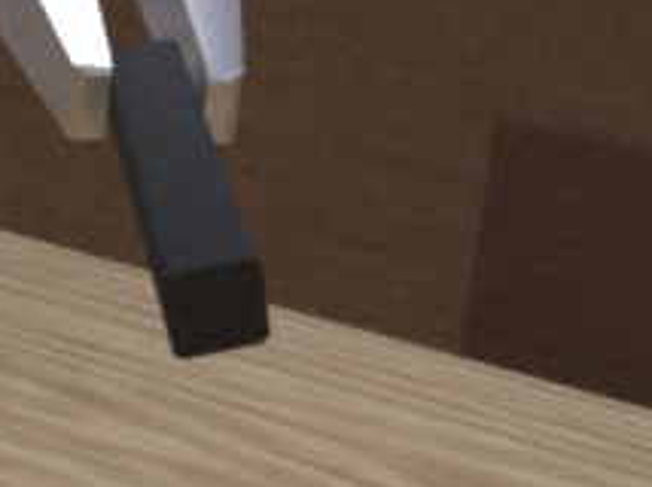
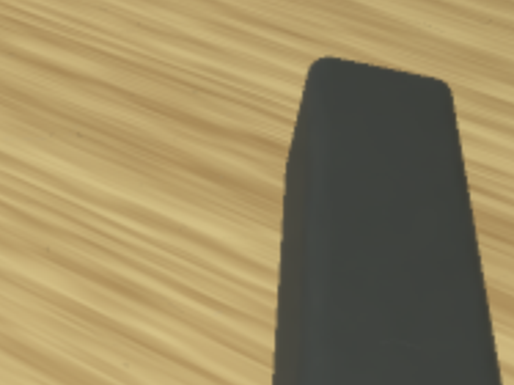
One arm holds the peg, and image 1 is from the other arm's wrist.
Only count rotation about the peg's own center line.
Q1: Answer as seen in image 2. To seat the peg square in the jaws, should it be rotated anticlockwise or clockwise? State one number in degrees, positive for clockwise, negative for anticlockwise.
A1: -15
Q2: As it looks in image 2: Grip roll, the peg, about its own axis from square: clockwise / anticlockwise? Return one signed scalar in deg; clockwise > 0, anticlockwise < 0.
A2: 15
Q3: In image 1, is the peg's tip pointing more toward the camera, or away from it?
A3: toward
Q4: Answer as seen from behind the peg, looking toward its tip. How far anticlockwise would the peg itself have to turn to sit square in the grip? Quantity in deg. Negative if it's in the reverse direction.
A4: 15
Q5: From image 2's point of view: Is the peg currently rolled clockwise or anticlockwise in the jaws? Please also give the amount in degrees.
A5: 15° clockwise
